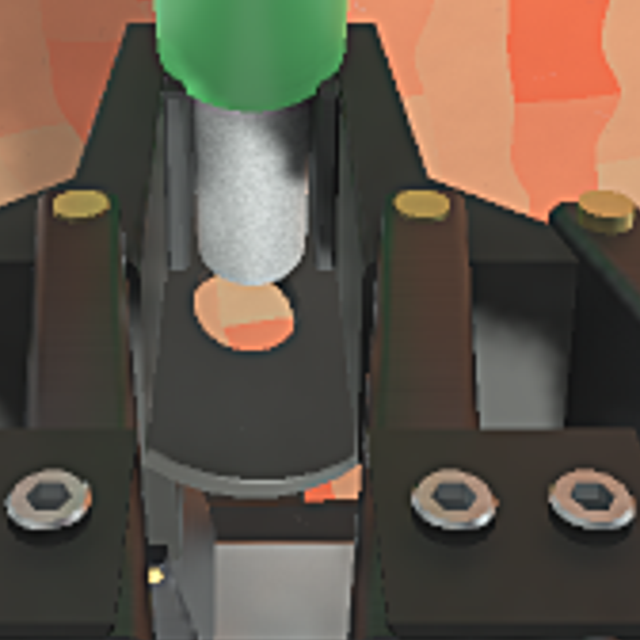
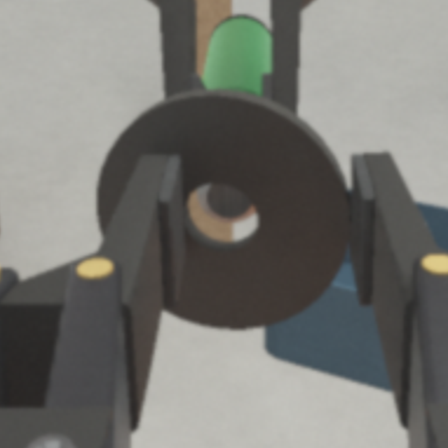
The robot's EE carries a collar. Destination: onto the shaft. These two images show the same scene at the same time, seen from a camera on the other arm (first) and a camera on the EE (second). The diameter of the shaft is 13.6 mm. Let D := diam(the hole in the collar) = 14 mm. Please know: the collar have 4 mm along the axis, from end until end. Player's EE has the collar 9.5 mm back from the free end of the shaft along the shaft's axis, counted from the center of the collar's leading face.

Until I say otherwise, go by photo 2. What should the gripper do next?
Swing the collar's tail end 10° to the right, pivoting on its leading end. Shift the collar 0.9 mm to the right and 2.1 mm away from the viewer. Then slide it straight on.
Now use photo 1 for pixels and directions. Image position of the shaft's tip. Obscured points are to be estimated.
(251, 247)
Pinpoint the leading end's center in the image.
(246, 301)
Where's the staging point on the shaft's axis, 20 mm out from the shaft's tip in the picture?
(251, 328)
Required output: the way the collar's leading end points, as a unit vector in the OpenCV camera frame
[0.17, -0.68, -0.71]
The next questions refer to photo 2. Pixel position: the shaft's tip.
(229, 197)
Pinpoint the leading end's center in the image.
(224, 208)
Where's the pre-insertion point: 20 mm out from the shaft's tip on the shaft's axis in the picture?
(226, 245)
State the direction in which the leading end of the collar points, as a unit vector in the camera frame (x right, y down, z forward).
[0.17, -0.32, 0.93]
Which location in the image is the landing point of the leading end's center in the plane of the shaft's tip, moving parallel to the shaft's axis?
(226, 187)
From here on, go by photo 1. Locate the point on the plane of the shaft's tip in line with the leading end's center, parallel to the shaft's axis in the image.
(246, 262)
